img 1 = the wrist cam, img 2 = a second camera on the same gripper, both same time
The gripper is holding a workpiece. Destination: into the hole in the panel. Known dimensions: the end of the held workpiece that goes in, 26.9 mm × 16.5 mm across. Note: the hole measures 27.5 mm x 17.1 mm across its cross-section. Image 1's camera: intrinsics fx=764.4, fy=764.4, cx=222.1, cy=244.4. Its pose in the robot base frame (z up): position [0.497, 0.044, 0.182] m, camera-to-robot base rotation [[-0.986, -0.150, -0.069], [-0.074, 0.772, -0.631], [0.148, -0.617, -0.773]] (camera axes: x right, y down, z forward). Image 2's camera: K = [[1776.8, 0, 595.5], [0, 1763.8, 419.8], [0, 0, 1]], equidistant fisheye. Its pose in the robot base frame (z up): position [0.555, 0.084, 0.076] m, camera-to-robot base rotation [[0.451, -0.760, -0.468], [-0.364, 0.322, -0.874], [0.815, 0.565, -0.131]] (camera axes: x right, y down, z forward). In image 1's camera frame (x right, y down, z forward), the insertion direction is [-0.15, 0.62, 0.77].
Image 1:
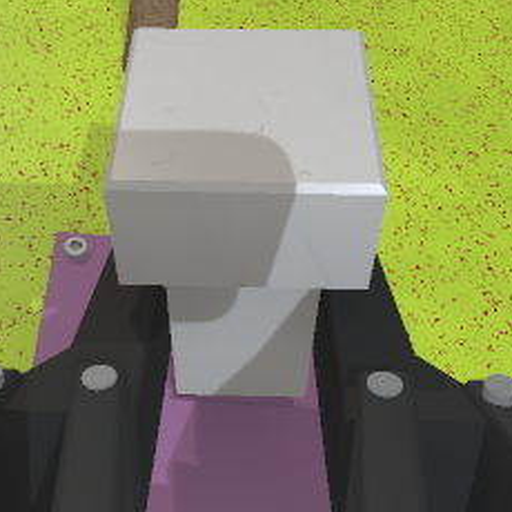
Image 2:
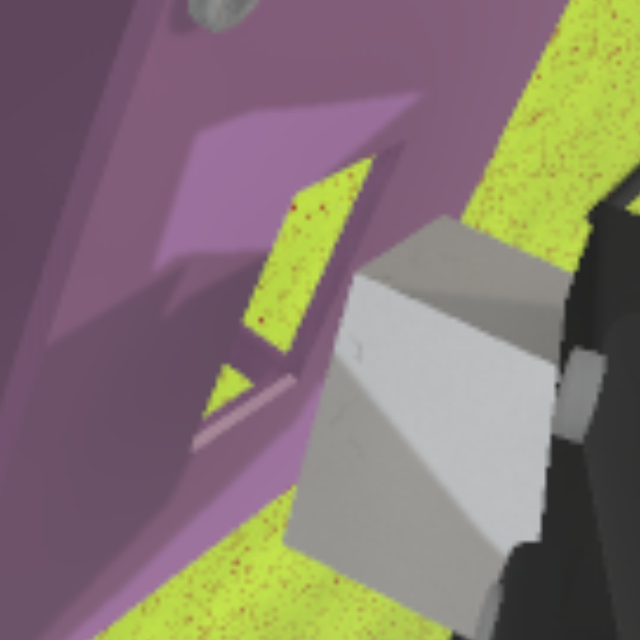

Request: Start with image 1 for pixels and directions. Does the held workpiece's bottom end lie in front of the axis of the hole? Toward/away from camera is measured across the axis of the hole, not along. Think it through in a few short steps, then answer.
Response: Image 1: tip at (241, 362), hole at (234, 366)
Image 2: tip at (362, 378), hole at (296, 296)
Let g be the gap along the axis, d the offset away from image 1's camera, and s the offset to the right in image 1
s ≈ 1.2 mm
In image 1 it looks 1.4 mm out along the axis: 0.51 g + 0.86 d - 0.01 s = 1.4
In image 2 it looks 8.6 mm out along the axis: 0.95 g + 0.29 d + 0.09 s = 8.6
Solving: g = 10.3 mm, d = -4.5 mm
Answer: Yes
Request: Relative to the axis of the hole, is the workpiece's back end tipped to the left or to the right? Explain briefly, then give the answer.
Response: Tip at (241, 362)
50 mm back along its center line: (244, 199)
If it were straight, that would be at (291, 212)
The difference has a component of 48.9 px to the left
At about 5.99 px/mm, that's 48.9 / 5.99 = 8.2 mm
Its back end leans asin(8.2 / 50) = 9° that way, so its tip points to the right
Answer: Left
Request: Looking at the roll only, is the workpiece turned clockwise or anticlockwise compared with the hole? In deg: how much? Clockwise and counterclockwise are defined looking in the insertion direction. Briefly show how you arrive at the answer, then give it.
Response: Across its tip, its midline runs from (179, 360) to (303, 363)
Matched to the hole, that would run from (179, 362) to (303, 362)
So it's rolled about 2° clockwise
Answer: 2 degrees clockwise
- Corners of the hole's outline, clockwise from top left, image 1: (176, 330), (290, 339), (294, 404), (173, 395)
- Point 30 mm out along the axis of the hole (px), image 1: (258, 292)
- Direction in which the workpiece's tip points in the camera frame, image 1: [0.01, 0.66, 0.75]
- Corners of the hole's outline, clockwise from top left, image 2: (298, 199), (401, 147), (296, 378), (195, 445)
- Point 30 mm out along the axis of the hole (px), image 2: (572, 489)
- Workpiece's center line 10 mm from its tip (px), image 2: (464, 428)
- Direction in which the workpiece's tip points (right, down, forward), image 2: [-0.89, -0.42, 0.17]
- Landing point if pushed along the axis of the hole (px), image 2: (268, 312)
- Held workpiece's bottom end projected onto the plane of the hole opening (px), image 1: (234, 384)
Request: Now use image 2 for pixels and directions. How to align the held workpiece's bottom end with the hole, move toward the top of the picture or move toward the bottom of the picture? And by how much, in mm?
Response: 2.6 mm up
